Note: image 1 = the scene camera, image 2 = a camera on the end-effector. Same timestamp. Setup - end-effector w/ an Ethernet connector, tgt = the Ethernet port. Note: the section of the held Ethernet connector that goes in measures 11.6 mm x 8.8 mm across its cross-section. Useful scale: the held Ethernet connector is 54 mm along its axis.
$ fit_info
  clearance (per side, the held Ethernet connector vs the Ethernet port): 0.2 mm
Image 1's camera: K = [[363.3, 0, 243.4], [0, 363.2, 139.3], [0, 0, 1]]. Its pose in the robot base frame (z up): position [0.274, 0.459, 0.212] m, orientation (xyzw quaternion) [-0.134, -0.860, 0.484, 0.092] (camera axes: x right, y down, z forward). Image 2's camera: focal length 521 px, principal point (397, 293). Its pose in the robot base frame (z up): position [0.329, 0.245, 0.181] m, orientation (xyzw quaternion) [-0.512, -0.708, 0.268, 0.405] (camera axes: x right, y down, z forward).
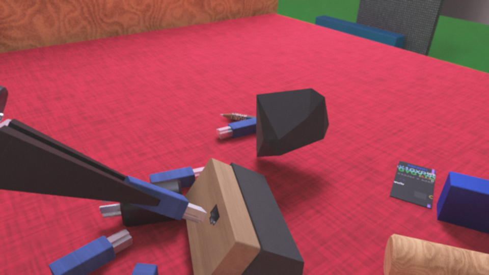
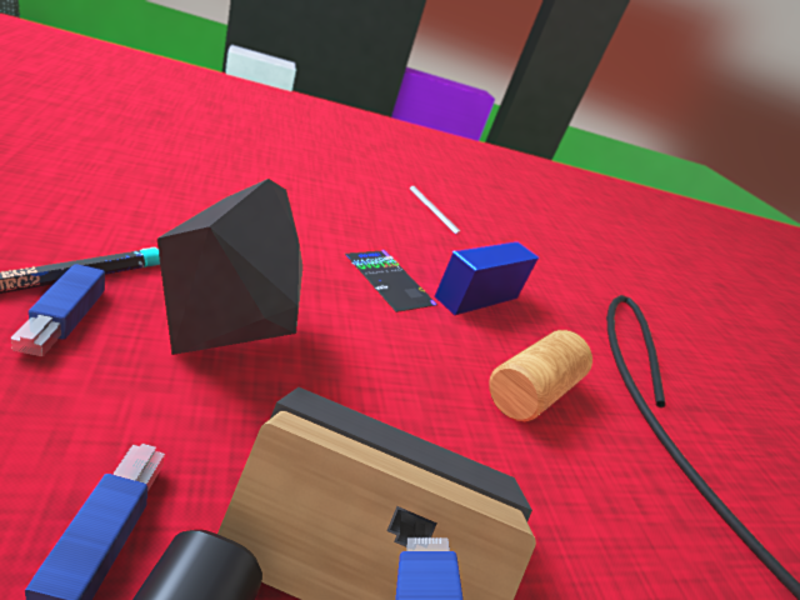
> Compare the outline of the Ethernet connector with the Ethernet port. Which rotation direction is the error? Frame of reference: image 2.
Counterclockwise
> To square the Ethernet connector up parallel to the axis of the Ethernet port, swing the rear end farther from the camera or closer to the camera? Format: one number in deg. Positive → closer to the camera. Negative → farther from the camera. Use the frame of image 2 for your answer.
-1
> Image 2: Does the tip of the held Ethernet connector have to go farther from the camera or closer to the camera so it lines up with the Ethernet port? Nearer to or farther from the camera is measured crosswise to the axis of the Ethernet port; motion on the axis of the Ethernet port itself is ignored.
Closer
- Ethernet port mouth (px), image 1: (214, 214)
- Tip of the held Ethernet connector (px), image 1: (202, 214)
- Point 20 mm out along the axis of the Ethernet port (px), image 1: (189, 206)
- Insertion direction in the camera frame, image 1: [0.81, 0.37, 0.45]
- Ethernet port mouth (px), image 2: (411, 527)
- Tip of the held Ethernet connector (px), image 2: (428, 549)
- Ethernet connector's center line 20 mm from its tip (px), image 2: (428, 585)
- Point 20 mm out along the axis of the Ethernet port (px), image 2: (411, 558)
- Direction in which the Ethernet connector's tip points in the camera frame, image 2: [0.05, 0.04, 1.00]
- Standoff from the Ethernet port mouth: 10.9 mm
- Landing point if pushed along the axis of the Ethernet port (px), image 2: (427, 532)
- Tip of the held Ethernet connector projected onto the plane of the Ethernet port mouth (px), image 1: (216, 219)
